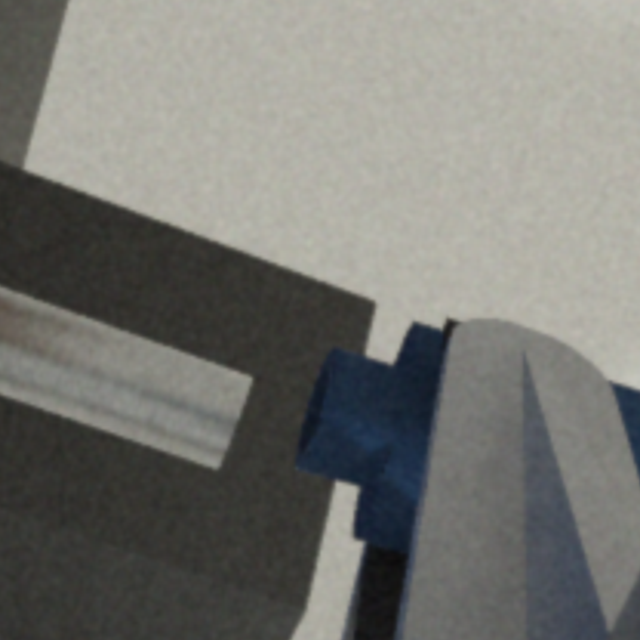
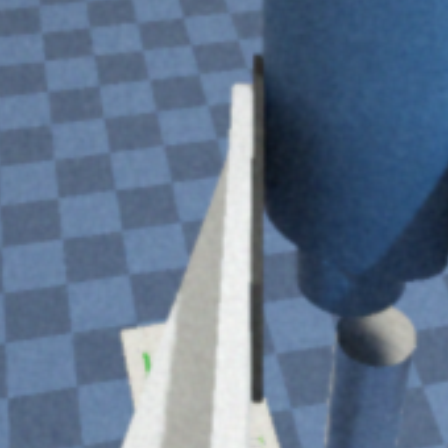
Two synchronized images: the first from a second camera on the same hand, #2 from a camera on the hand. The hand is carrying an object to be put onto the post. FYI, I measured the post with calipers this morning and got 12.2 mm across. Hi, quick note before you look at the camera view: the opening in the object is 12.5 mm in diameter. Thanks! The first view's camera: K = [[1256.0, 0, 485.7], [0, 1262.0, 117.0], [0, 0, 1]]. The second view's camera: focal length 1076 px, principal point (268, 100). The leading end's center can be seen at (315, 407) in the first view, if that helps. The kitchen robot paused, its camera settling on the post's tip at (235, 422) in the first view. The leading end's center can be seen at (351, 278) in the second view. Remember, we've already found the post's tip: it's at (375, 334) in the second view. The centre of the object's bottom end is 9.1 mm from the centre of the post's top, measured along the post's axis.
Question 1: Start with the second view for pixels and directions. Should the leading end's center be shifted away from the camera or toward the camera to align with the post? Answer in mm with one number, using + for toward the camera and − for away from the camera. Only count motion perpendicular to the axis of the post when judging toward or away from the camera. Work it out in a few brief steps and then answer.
The second view: leading end at (351, 278), post at (375, 334)
The first view: leading end at (315, 407), post at (235, 422)
Let g be the gap along the axis, d the offset away from the second view's camera, and s the offset to the right in the second view
s ≈ -4.7 mm
In the second view it looks 7.6 mm out along the axis: 0.63 g + 0.78 d + 0.02 s = 7.6
In the first view it looks 9.1 mm out along the axis: 1.0 g - 0.03 d - 0.01 s = 9.1
Solving: g = 9.1 mm, d = 2.5 mm
Answer: 2.5
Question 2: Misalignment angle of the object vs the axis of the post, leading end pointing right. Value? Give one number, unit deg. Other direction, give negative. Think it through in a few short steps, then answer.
Leading end at (351, 278)
30 mm back along its center line: (359, 116)
If it were straight, that would be at (367, 126)
The difference has a component of 9.4 px left
At about 7.55 px/mm, that's 9.4 / 7.55 = 1.2 mm
Its back end leans asin(1.2 / 30) = 2° that way, so its leading end points right
Answer: 2
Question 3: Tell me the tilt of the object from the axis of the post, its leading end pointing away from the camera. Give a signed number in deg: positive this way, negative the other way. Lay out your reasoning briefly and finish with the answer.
If it were straight, the object would be seen about 41° from end-on
It's seen about 45° from end-on
Its back end leans 45 - 41 = 4° away from the camera, so its leading end points toward the camera
Answer: -4
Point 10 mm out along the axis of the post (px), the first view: (307, 448)
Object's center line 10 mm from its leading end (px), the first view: (386, 427)
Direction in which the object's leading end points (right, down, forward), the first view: [-0.93, -0.32, -0.19]
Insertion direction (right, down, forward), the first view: [-0.92, -0.37, -0.13]
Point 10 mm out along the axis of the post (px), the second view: (381, 291)
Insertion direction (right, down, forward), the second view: [-0.02, 0.77, 0.64]
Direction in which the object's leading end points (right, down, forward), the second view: [0.01, 0.82, 0.58]
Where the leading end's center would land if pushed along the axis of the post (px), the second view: (346, 317)
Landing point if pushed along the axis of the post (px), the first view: (249, 383)
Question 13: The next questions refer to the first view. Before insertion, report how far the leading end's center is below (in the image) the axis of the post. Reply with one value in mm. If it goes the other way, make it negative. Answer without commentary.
-5.2
